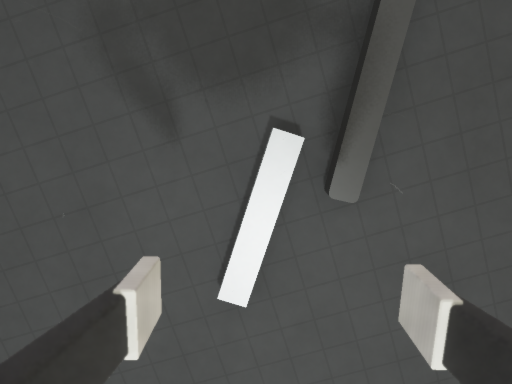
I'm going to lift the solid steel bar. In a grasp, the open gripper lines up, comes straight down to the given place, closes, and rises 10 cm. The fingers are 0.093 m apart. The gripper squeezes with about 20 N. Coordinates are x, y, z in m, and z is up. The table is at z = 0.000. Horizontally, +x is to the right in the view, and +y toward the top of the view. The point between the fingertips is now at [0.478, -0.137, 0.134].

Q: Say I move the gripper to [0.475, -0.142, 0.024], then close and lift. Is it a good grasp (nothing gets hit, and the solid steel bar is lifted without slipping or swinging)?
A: No.

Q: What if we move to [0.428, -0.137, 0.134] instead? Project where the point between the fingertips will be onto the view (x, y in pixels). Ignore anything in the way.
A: [151, 288]

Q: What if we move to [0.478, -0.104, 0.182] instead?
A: [294, 253]

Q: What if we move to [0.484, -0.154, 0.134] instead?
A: [294, 329]

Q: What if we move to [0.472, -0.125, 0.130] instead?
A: [266, 254]
